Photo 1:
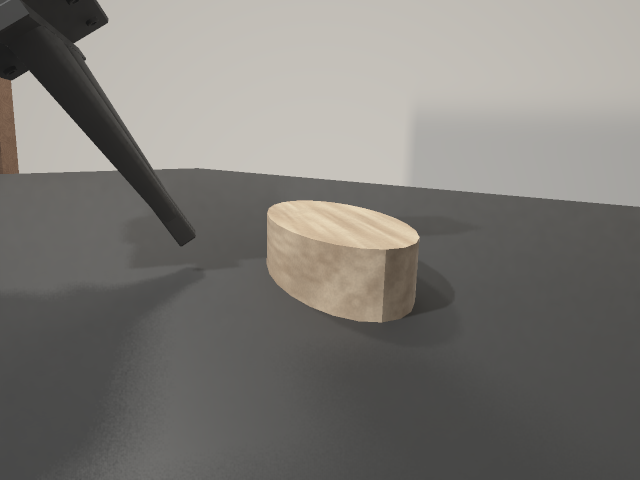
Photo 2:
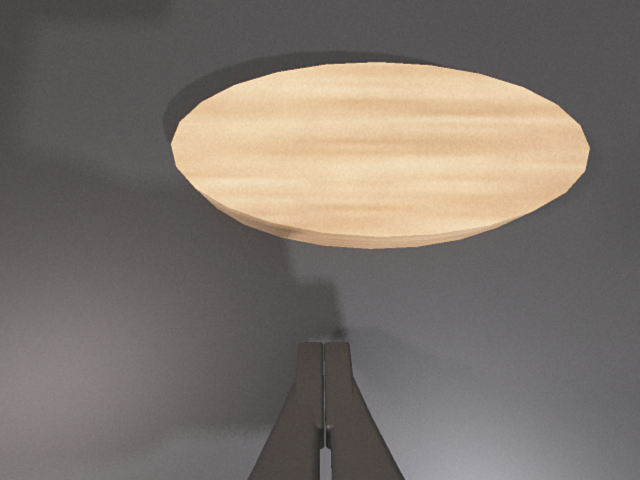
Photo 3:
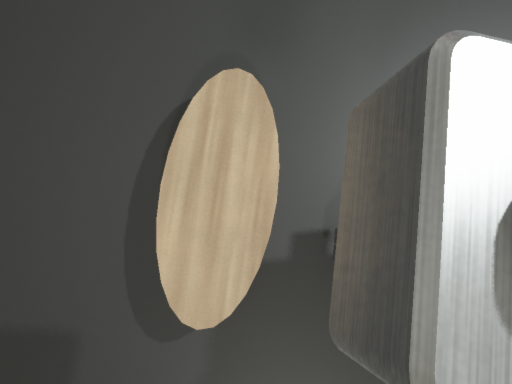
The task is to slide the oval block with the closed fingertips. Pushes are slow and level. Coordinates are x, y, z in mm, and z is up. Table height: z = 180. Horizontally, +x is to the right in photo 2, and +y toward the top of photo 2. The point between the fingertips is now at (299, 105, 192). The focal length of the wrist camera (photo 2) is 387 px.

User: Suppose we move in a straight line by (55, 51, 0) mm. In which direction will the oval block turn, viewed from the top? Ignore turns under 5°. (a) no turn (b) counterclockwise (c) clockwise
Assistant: b
